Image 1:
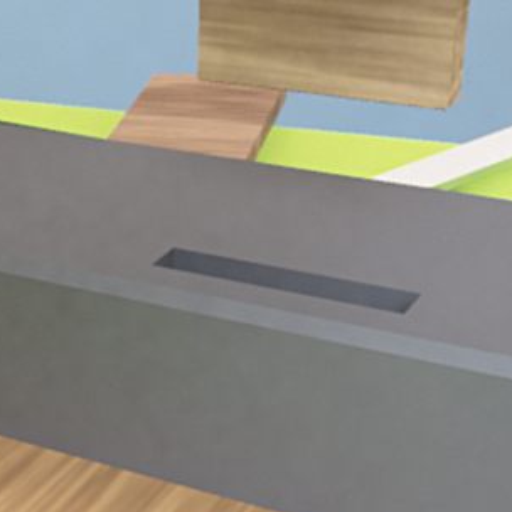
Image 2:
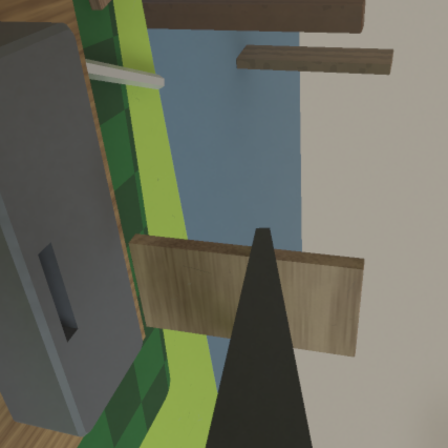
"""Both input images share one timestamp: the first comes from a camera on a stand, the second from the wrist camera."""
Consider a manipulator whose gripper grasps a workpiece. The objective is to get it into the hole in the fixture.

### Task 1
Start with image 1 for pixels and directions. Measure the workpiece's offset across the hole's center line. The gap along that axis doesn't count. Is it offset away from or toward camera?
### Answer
Away
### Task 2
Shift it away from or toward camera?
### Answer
Toward
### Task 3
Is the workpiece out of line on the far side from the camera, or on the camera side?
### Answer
On the far side from the camera, 10.5 mm.
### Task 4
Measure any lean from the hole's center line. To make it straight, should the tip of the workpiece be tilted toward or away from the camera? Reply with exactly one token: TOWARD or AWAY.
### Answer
AWAY
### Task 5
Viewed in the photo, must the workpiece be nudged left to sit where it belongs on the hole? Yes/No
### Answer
Yes
